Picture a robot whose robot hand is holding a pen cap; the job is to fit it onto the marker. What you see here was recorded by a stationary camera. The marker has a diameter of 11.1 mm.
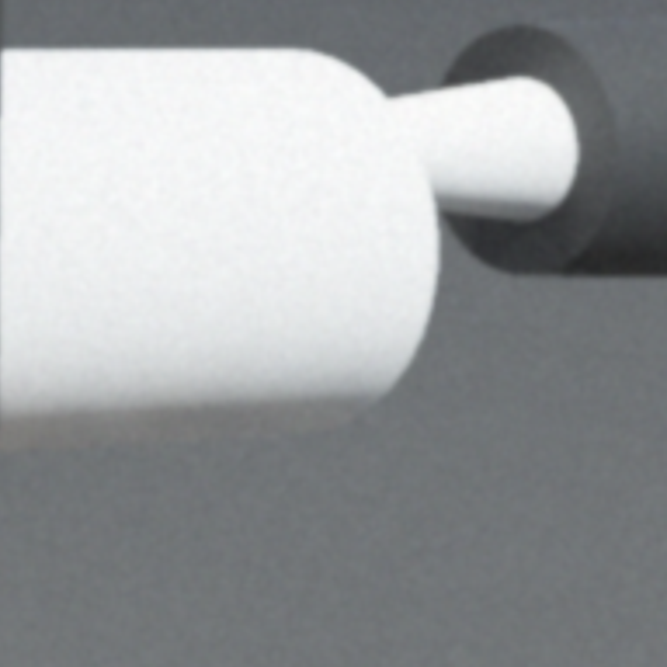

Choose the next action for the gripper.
Move the pen cap 3 mm up in the image and 6 mm farther from the camera. Then guide it straight on.
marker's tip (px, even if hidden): [340, 153]
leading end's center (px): [298, 243]
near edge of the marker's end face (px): [372, 152]
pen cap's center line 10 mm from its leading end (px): [109, 249]
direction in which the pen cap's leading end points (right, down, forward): [0.58, -0.10, 0.81]
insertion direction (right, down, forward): [0.58, -0.10, 0.81]
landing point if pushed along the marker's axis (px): [460, 238]
